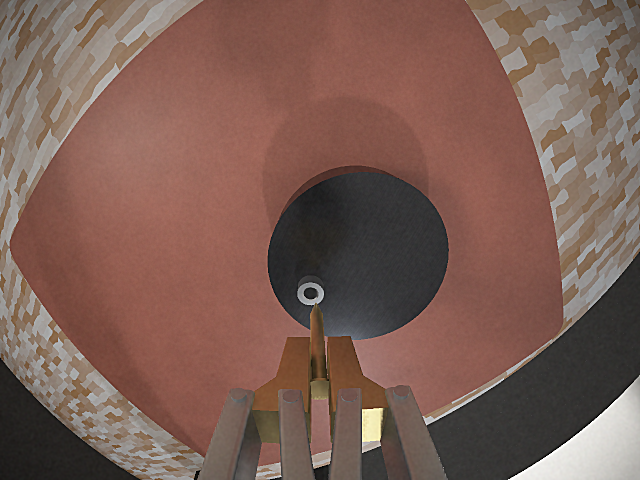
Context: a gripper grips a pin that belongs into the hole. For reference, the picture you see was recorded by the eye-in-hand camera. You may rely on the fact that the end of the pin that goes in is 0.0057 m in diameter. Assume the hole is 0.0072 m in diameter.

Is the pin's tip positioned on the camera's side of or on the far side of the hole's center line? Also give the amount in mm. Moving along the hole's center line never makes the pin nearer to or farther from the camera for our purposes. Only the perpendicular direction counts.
1.6 mm to the camera's side

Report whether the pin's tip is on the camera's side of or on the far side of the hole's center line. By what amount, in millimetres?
1.6 mm to the camera's side

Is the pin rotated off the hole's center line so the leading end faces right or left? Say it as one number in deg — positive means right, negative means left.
-2

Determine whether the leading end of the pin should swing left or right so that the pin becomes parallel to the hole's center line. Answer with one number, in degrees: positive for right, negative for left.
2

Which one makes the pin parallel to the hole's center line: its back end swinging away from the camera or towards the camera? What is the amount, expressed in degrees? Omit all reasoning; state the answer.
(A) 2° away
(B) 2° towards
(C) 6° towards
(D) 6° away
C

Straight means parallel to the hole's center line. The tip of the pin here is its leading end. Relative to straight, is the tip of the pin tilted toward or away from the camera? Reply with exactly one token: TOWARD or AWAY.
TOWARD

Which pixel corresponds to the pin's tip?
[315, 303]

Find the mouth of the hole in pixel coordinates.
[310, 294]

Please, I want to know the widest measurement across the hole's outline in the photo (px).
14

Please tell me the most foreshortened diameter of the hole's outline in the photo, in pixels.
12

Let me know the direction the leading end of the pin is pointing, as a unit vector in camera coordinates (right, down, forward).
[-0.04, -0.44, 0.90]

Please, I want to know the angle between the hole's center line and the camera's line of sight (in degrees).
31

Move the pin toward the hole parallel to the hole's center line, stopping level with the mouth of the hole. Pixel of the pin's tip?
[315, 291]

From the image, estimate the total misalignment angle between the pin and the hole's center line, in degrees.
6
